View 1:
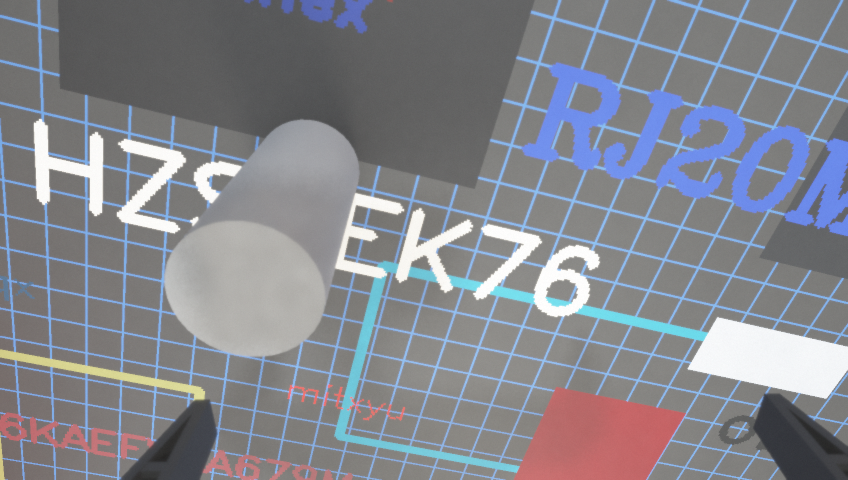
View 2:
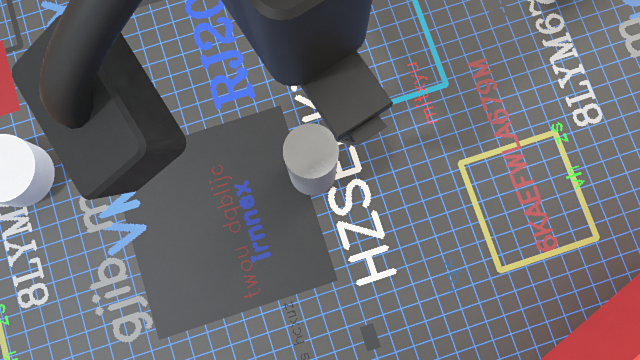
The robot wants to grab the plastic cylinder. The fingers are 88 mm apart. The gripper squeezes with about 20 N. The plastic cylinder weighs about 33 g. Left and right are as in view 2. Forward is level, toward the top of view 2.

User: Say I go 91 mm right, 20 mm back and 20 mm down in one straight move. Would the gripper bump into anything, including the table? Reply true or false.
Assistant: false
